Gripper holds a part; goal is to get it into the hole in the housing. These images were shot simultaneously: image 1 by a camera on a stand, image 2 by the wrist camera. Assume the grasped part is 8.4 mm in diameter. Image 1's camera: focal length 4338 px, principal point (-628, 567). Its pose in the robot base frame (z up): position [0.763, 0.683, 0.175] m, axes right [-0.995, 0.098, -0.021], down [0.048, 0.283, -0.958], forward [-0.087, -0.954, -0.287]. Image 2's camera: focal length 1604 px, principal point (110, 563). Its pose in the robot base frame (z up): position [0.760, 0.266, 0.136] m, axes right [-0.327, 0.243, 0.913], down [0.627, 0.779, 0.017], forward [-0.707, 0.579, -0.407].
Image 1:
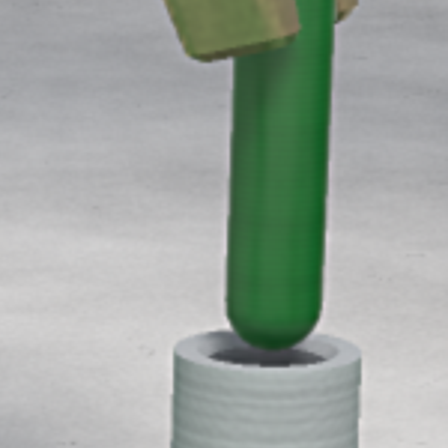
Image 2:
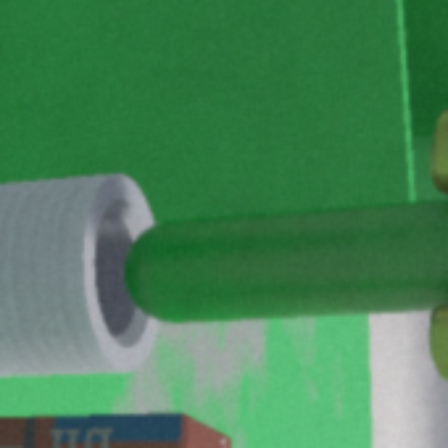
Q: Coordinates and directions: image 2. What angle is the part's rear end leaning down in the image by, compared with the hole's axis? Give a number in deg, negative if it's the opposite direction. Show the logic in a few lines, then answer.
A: Tip at (128, 274)
20 mm back along its center line: (364, 260)
If it were straight, that would be at (364, 260)
The difference has a component of 0.0 px up in the image
At about 13.1 px/mm, that's 0.0 / 13.1 = 0.0 mm
Its rear end leans asin(0.0 / 20) = 0° that way
So: 0
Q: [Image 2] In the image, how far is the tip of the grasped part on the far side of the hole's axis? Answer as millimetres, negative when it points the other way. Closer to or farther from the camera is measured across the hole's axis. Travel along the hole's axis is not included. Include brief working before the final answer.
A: Image 2: tip at (128, 274), hole at (124, 273)
Image 1: tip at (271, 348), hole at (267, 350)
Let g be the gap along the axis, d the offset away from image 2's camera, and s the offset downward in image 2
s ≈ 0.1 mm
In image 2 it looks 0.3 mm out along the axis: 0.92 g + 0.4 d = 0.3
In image 1 it looks 0.4 mm across the axis (right is positive): 0.98 d - 0.19 s = 0.4
Solving: g = 0.1 mm, d = 0.4 mm
So: 0.4
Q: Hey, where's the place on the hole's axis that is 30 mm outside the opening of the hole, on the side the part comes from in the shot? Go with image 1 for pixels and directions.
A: (280, 8)
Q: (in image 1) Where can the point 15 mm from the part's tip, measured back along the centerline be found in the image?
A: (278, 179)
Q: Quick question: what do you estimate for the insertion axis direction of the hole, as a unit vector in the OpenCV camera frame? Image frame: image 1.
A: [0.02, 0.96, 0.29]
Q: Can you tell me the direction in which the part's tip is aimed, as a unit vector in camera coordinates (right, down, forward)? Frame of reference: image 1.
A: [0.02, 0.96, 0.29]
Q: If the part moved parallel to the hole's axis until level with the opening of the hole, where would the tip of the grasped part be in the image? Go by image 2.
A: (126, 274)
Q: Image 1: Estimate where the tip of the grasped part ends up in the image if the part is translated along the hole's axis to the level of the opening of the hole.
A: (271, 350)
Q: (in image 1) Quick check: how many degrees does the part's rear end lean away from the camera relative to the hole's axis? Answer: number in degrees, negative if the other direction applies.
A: 0
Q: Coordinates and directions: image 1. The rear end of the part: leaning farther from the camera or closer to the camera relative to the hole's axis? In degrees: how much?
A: 0°
